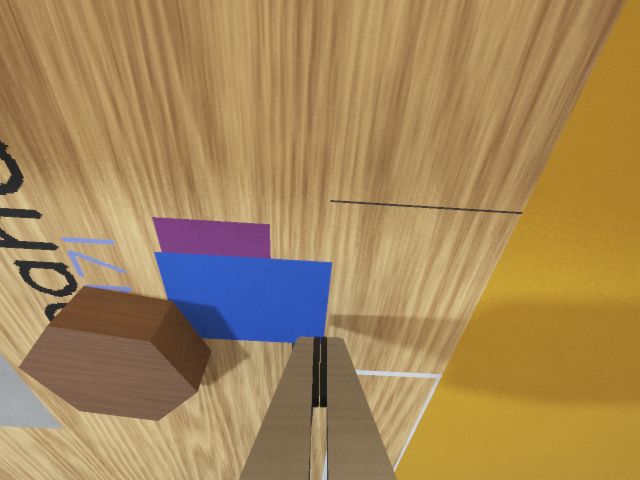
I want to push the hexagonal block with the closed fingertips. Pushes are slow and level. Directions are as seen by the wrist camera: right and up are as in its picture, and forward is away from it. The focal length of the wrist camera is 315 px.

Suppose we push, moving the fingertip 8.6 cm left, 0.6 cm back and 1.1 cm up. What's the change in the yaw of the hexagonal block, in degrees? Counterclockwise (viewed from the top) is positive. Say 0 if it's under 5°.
39
